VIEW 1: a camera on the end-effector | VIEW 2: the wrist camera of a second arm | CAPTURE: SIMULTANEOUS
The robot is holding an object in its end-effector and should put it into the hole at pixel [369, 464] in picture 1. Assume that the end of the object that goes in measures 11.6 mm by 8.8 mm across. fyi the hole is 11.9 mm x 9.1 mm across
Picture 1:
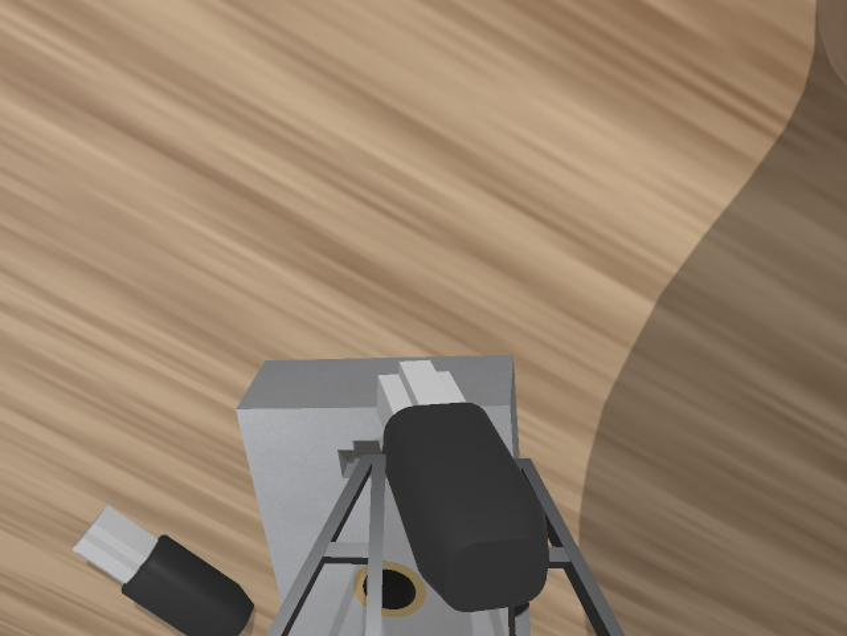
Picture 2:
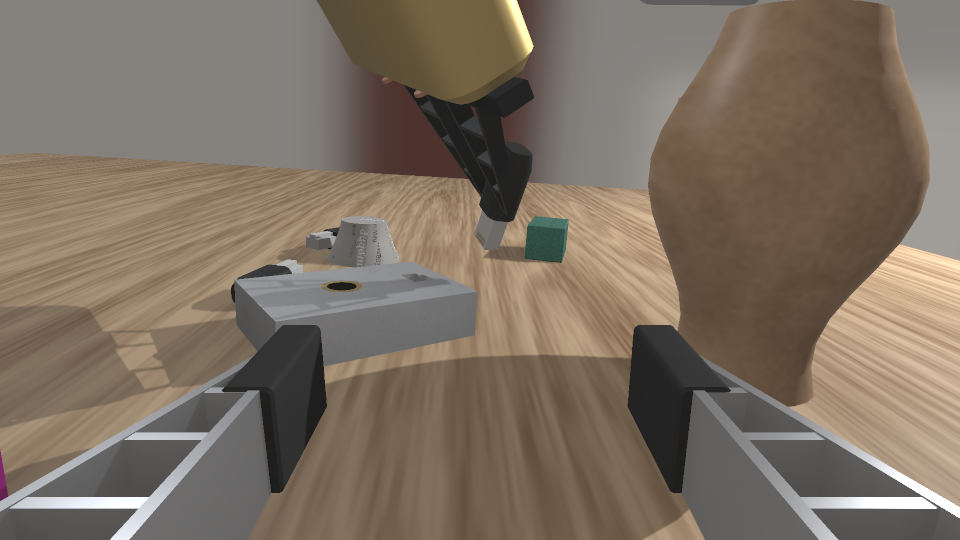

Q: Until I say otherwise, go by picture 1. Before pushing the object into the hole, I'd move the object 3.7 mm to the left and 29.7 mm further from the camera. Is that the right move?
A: No. Swing the object's rear end 19° to the left and 8° further from the camera, pivoting on its tip. Twist it 9° anticlockwise, as seen from its rear end. Then make that move, and slide it straight in.
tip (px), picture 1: (412, 390)
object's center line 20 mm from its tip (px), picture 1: (444, 459)
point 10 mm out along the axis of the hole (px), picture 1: (359, 497)
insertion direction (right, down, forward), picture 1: [0.14, -0.44, 0.88]
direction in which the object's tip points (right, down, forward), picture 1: [-0.22, -0.39, 0.89]
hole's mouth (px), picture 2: (414, 277)
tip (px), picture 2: (485, 242)
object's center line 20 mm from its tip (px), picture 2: (499, 202)
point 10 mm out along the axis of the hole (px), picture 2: (415, 254)
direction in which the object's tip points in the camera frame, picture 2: [-0.28, 0.82, 0.50]
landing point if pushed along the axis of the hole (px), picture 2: (483, 278)
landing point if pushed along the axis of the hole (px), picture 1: (425, 343)
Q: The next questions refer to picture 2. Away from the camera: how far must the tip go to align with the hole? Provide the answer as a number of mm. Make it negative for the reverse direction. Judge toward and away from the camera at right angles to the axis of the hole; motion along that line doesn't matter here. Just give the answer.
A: -3.4
